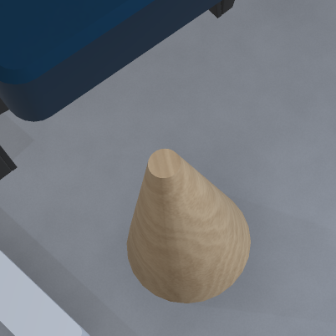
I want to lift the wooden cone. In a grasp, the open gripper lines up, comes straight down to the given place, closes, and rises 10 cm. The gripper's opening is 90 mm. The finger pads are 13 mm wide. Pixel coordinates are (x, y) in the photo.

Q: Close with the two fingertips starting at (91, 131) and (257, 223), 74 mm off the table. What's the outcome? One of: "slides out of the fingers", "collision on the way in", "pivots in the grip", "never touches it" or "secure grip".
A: secure grip
